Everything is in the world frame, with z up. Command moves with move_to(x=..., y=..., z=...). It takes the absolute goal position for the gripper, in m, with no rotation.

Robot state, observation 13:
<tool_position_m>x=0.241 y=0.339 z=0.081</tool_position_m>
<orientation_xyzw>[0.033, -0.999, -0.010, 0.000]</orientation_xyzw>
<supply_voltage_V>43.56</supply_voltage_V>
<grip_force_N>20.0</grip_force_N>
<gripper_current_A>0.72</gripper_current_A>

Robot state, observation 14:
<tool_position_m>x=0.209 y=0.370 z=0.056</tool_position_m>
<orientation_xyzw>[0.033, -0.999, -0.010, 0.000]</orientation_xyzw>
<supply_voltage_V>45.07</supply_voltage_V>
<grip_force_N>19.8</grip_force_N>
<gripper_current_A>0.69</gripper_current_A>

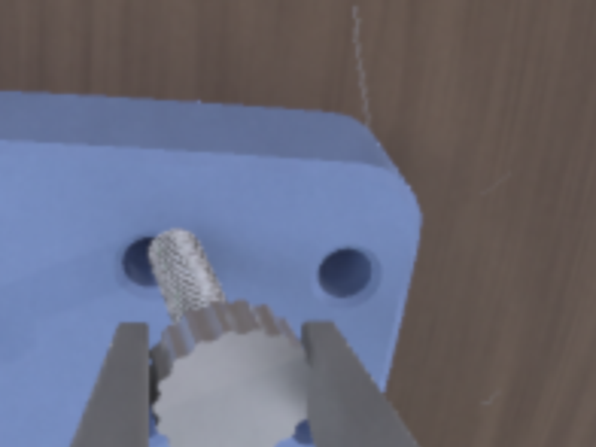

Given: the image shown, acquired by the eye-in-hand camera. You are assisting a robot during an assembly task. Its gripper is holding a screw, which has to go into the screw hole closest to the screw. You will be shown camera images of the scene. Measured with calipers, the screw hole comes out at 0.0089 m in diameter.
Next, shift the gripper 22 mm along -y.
move_to(x=0.209, y=0.348, z=0.056)
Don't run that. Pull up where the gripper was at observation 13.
x=0.241 y=0.339 z=0.081
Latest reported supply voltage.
45.07 V
